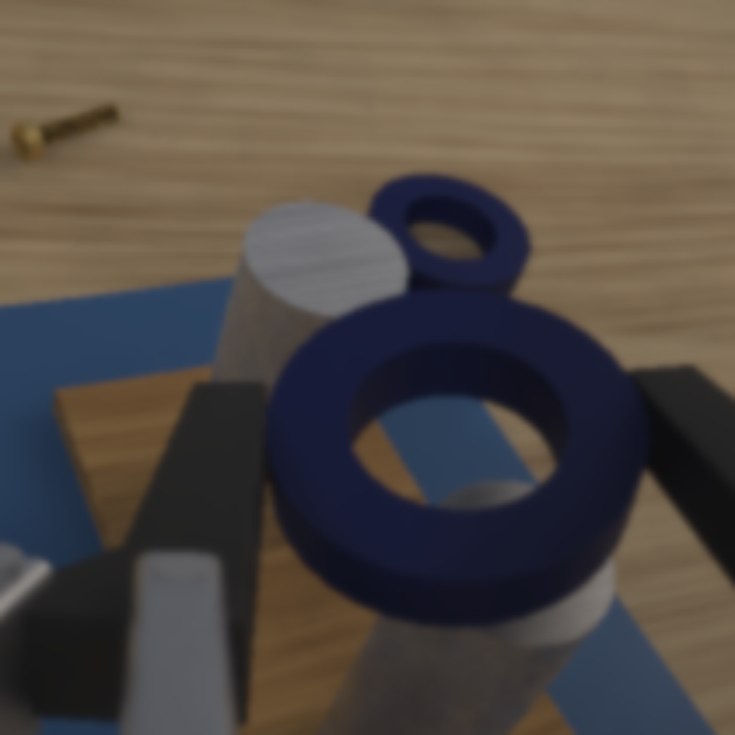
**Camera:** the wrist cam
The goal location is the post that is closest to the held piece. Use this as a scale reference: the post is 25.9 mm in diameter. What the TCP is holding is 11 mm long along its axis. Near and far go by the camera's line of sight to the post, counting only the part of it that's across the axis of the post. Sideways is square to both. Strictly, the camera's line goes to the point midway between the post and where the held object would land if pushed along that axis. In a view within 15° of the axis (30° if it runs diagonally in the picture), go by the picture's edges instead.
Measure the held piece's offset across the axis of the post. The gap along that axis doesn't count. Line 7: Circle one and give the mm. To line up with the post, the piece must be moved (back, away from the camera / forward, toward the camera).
Forward, toward the camera, 3.3 mm

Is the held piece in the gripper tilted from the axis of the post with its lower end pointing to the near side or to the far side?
far side

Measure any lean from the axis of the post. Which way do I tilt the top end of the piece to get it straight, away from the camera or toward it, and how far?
Away from the camera, 7 degrees

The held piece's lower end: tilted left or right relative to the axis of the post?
right

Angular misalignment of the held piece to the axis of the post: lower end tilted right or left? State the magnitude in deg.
11° right
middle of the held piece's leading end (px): (452, 474)
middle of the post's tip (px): (520, 559)
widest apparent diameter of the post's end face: 201 px
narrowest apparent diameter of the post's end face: 155 px
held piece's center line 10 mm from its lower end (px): (458, 425)
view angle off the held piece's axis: 37°
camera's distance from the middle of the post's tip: 15.5 cm
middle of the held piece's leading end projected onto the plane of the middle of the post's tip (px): (440, 497)
